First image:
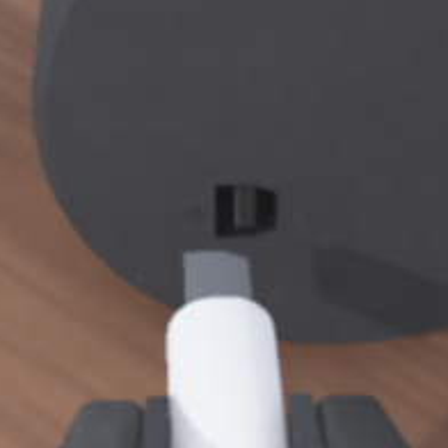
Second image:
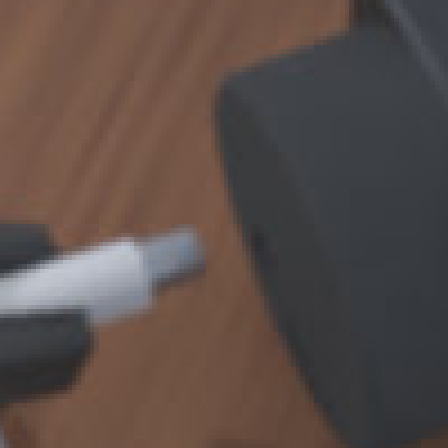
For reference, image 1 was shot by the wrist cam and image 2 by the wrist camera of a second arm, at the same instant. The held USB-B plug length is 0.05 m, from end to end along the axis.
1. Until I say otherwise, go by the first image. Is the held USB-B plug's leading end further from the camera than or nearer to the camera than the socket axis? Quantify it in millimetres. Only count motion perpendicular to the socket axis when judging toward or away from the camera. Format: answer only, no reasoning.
Nearer, 1 mm
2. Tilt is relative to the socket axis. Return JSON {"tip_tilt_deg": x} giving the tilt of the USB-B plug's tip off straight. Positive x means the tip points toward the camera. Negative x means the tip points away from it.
{"tip_tilt_deg": -8}
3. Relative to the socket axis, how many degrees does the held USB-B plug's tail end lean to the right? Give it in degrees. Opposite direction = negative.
2
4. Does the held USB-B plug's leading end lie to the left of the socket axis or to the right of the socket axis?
Left
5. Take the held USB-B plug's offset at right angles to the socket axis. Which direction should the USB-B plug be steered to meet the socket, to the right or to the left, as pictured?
It should be steered to the right.
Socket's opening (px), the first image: [246, 211]
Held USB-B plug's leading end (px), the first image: [216, 278]
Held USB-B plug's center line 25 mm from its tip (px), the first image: [226, 426]
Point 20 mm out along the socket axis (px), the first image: [252, 332]
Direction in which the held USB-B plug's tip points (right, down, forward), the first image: [-0.03, -0.70, 0.71]
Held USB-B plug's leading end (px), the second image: [198, 255]
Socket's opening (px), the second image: [263, 251]
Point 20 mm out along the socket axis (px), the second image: [166, 287]
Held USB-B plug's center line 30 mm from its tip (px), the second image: [51, 301]
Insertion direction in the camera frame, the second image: [0.92, -0.35, 0.18]
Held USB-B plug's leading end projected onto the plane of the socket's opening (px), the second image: [255, 233]
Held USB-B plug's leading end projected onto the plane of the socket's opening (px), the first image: [214, 208]
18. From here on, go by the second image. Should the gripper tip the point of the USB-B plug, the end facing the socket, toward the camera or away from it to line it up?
Toward the camera
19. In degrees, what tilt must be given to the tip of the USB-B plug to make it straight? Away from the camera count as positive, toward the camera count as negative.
-8°
